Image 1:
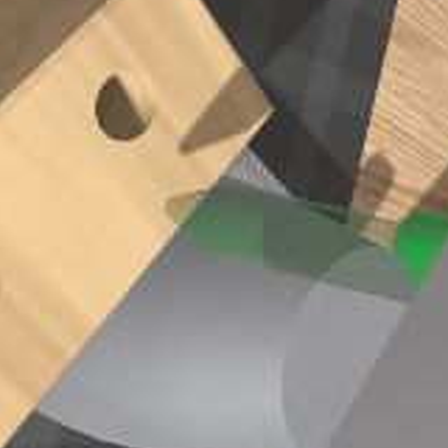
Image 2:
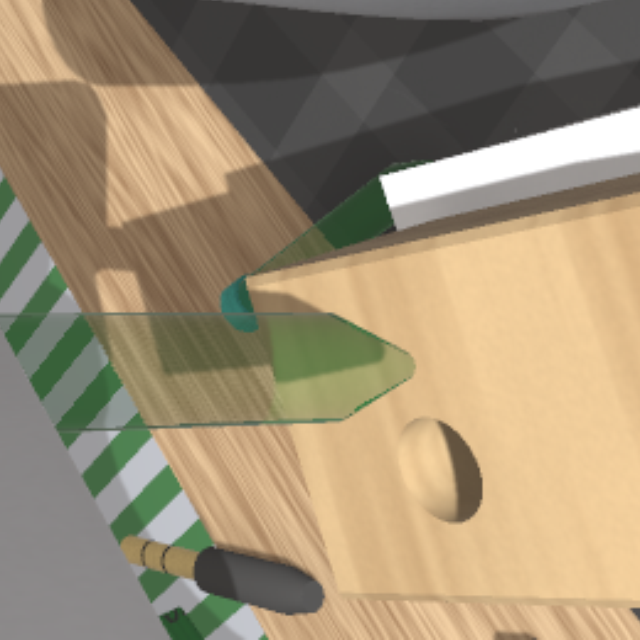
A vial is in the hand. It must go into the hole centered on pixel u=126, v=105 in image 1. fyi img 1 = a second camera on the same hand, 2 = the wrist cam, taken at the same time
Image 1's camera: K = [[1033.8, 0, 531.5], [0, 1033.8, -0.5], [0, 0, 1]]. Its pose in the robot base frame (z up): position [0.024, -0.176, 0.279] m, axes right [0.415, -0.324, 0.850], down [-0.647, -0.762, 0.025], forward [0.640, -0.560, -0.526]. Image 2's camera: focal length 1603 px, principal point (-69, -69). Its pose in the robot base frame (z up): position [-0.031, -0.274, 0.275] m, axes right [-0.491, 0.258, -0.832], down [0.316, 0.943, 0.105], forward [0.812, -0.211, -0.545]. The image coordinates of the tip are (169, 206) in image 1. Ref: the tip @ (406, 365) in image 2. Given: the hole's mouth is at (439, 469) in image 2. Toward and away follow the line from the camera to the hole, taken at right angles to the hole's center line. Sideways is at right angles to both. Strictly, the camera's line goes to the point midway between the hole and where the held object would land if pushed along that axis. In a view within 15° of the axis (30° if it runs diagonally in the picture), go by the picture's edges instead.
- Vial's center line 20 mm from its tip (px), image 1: (303, 238)
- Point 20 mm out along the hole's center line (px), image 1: (231, 118)
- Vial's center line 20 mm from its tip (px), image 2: (212, 369)
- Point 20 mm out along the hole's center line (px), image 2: (283, 537)
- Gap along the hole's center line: 7.1 mm
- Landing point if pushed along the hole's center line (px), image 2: (460, 345)
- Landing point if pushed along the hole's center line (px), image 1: (134, 199)

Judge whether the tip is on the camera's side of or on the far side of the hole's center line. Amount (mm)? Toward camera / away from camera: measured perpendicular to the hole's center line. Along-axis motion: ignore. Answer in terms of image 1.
4.7 mm to the far side

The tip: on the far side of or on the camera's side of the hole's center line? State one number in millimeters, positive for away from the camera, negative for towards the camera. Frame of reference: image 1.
+4.7

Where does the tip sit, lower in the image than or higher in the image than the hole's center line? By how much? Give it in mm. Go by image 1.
12.0 mm lower

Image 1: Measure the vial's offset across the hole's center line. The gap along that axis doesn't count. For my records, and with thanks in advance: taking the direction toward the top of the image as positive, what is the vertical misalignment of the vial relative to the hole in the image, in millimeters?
-12.0 mm

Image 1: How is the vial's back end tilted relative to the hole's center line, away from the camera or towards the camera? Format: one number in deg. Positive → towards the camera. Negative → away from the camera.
-15

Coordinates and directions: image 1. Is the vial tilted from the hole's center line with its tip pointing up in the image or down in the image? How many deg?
3 degrees up

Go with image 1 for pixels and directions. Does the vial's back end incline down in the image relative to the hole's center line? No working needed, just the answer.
Yes

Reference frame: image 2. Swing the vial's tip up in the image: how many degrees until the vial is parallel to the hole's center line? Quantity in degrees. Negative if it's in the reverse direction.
+15

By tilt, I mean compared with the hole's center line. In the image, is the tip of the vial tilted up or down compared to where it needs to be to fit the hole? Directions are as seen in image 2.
down
